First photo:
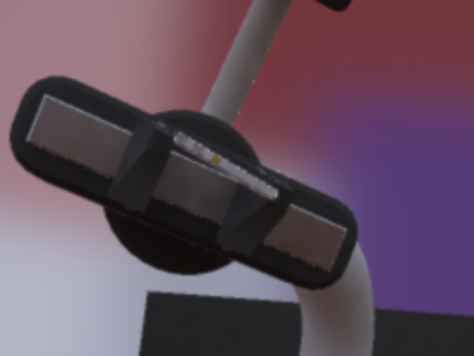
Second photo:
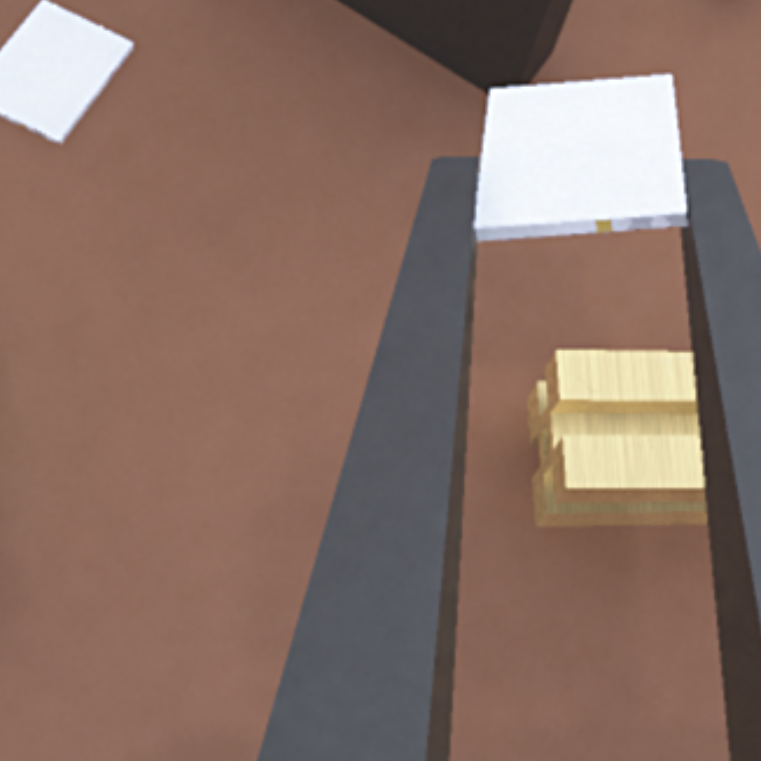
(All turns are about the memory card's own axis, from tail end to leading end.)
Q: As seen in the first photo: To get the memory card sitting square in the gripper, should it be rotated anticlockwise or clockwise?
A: anticlockwise
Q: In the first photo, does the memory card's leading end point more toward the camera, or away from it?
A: toward
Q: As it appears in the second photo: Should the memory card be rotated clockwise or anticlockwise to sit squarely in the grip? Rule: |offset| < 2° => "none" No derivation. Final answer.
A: clockwise
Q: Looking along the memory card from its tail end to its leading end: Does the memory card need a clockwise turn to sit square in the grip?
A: yes
